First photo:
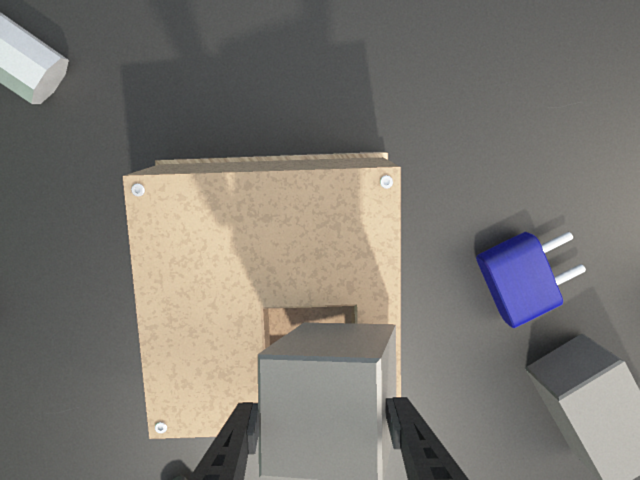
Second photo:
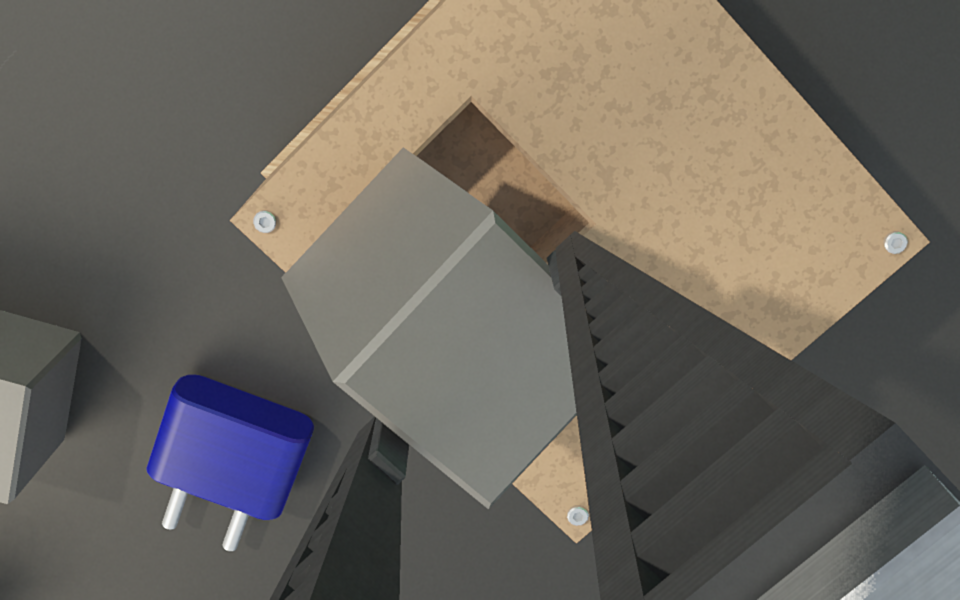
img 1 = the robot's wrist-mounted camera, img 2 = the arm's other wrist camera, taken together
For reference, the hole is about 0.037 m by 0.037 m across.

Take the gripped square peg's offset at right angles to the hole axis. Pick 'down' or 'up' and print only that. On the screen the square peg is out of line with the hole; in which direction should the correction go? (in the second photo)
up
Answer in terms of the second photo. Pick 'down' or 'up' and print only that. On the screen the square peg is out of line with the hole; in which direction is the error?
down
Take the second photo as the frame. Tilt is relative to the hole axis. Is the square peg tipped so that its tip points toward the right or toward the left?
Its tip points toward the left.
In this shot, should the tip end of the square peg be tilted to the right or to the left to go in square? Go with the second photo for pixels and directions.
It should be tilted to the right.
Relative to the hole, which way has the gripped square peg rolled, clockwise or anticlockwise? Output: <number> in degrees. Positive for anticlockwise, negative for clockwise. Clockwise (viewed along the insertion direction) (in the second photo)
0
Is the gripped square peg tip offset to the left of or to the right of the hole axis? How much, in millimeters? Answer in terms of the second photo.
14 mm left
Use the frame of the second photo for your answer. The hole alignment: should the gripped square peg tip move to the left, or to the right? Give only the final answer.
Right
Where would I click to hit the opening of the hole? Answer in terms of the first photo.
x=310, y=351
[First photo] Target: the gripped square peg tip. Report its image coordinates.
x=350, y=369
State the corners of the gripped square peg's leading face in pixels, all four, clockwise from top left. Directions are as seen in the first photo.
x=307, y=325, x=393, y=326, x=394, y=414, x=308, y=410
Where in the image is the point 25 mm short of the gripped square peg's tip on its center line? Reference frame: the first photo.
x=339, y=385
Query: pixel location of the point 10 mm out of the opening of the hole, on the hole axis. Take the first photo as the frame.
x=310, y=361
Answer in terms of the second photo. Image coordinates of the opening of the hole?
x=470, y=222
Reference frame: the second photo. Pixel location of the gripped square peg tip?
x=402, y=267
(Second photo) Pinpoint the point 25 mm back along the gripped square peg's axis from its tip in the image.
x=432, y=301
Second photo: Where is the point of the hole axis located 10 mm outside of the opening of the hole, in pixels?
x=470, y=233
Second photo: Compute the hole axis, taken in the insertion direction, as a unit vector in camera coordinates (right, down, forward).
[-0.01, -0.30, 0.95]
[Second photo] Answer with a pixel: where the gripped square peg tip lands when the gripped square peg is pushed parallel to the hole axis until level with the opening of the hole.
x=405, y=256
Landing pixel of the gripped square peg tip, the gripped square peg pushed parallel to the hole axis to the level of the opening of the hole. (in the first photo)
x=348, y=360
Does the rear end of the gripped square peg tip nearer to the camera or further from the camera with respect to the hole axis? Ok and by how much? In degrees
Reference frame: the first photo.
12° nearer
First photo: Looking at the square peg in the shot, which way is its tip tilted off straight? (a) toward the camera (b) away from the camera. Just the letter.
b
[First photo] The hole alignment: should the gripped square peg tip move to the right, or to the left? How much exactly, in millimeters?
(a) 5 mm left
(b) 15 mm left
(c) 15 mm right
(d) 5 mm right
b
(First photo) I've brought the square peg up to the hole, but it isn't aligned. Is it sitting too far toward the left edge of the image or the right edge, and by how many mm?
The right edge, 15 mm
